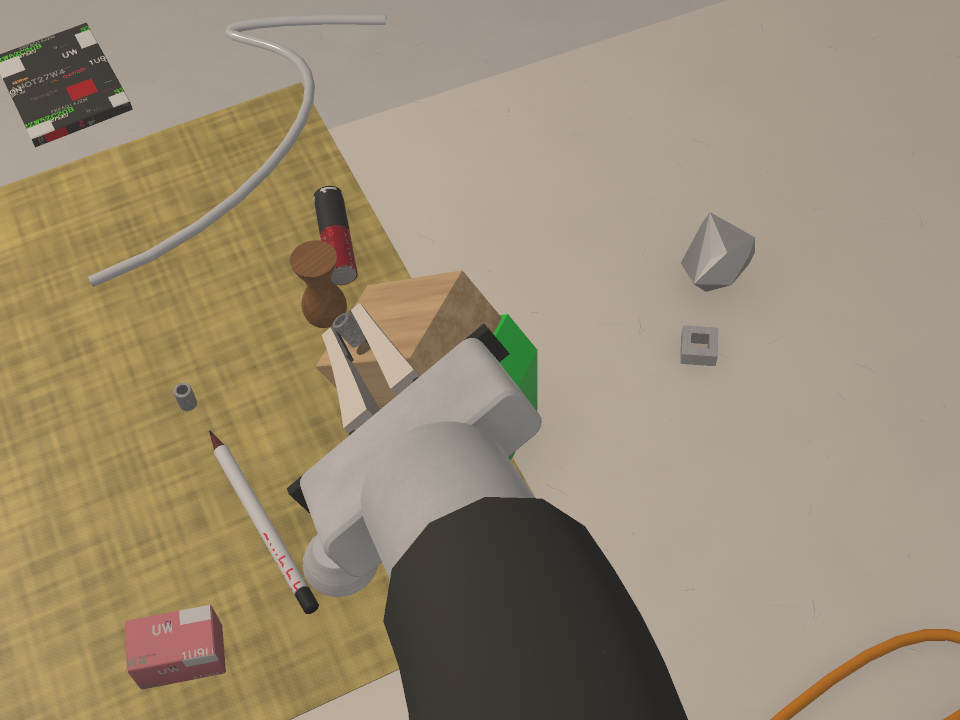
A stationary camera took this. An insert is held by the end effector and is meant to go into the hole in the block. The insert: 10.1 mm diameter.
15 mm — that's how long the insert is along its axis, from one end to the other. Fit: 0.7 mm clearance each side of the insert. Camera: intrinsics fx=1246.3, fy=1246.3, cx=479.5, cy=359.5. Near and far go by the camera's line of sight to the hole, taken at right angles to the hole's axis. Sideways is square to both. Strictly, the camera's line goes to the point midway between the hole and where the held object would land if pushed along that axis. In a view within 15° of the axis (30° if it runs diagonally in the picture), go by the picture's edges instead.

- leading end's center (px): (358, 339)
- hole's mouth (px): (365, 346)
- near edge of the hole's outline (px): (369, 349)
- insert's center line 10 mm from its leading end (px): (346, 326)
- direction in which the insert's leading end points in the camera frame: [0.56, 0.65, 0.51]
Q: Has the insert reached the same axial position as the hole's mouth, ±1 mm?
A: no
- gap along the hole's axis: 7.7 mm
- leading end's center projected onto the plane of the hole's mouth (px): (368, 349)
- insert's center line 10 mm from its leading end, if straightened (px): (346, 326)
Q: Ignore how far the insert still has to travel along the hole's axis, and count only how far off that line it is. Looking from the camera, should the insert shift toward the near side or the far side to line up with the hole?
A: Far side
